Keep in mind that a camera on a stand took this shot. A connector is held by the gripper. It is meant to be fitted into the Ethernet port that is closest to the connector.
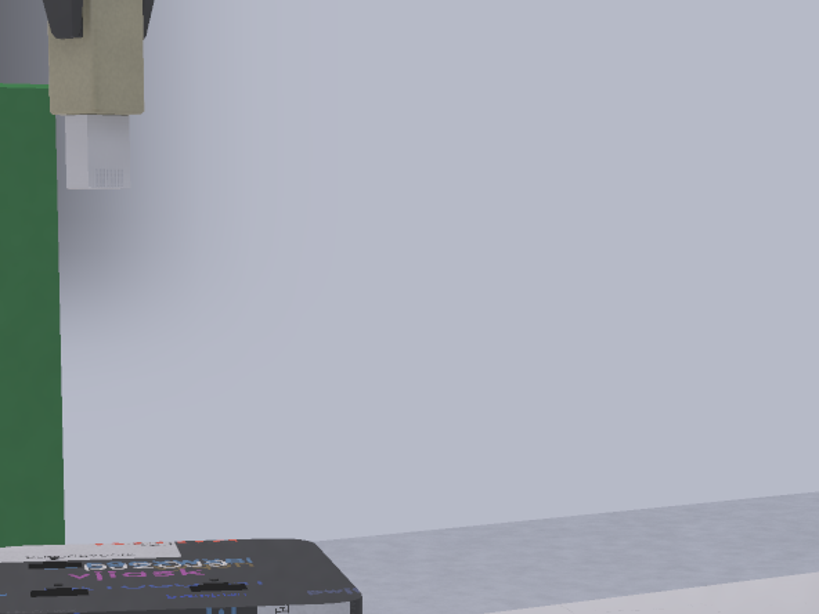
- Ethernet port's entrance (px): [59, 593]
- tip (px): [98, 189]
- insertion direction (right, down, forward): [0.01, 0.99, 0.14]
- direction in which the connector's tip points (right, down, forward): [0.01, 0.99, 0.14]
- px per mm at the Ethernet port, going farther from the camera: 0.9
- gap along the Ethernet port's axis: 83.9 mm
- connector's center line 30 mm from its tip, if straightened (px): [95, 39]
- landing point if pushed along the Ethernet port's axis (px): [106, 592]

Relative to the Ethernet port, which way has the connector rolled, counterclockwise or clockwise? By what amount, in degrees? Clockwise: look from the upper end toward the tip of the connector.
counterclockwise, 39.8°

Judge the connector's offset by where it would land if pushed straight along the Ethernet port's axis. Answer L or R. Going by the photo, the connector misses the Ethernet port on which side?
R

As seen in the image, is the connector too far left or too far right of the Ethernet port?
Too far right

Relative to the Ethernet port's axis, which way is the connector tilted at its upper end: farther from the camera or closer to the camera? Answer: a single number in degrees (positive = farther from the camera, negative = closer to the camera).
0.0
